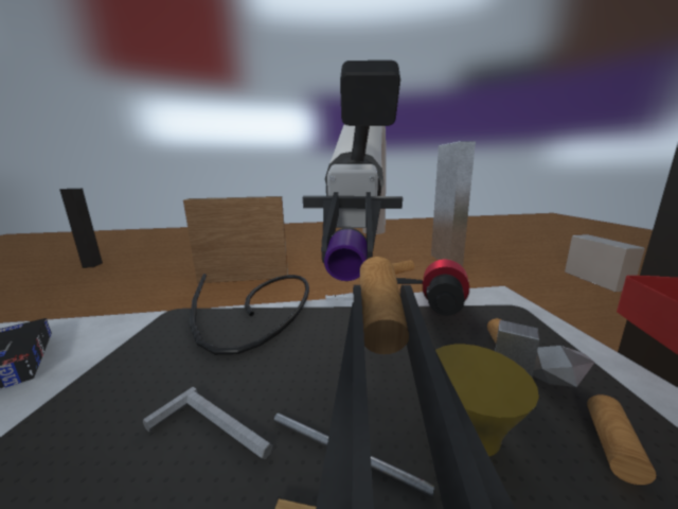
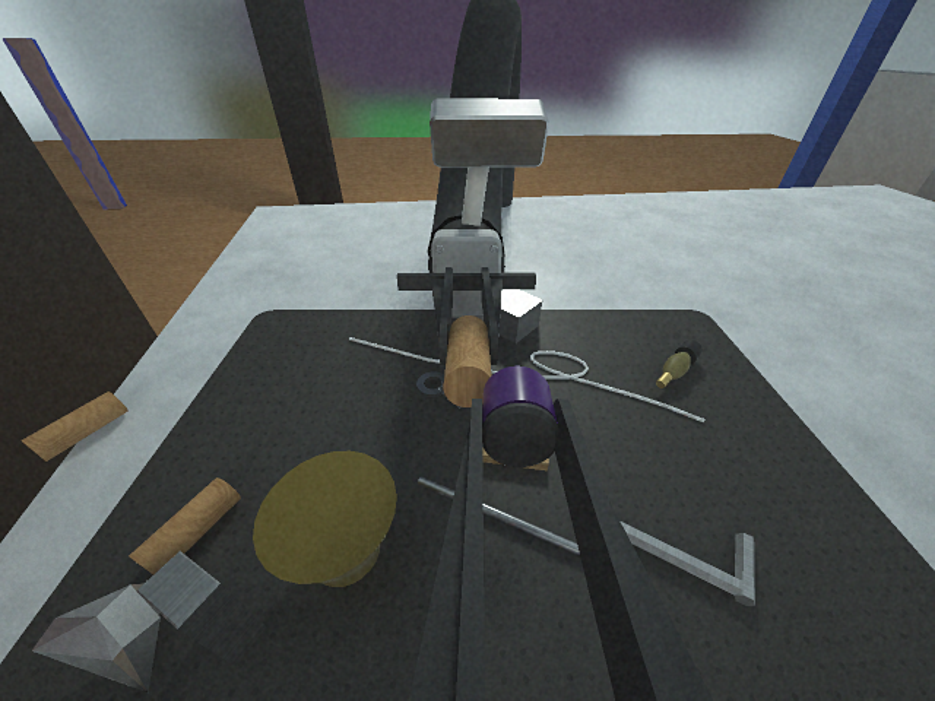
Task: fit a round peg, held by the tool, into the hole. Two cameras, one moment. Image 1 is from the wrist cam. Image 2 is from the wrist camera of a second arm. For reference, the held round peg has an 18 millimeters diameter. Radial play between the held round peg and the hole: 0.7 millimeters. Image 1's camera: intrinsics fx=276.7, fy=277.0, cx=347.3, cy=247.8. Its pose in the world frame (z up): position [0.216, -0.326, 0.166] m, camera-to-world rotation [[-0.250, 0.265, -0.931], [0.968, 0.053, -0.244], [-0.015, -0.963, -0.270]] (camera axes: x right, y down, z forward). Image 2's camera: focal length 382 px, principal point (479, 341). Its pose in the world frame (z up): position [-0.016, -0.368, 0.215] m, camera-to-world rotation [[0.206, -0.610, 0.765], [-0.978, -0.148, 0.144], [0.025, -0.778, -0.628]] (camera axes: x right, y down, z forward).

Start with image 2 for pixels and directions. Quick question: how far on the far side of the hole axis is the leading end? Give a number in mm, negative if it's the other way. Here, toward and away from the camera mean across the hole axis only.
0.9
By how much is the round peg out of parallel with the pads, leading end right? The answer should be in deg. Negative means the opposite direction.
-1
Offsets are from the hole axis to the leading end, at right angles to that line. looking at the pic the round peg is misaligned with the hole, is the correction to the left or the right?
to the right
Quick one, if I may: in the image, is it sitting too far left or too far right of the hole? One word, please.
left
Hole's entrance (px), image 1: (345, 264)
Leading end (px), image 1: (377, 271)
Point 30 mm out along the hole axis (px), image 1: (338, 298)
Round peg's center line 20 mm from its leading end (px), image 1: (379, 294)
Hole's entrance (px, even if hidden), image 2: (516, 394)
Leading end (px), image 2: (468, 387)
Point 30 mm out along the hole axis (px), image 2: (513, 353)
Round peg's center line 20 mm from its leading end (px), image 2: (468, 360)
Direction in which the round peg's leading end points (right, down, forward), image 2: [0.02, 0.45, -0.89]
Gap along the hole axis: 4.9 mm
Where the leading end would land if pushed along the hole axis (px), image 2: (467, 395)
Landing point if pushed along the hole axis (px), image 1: (376, 266)
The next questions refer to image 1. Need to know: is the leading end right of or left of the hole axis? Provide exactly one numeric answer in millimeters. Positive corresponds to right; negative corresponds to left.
17.4
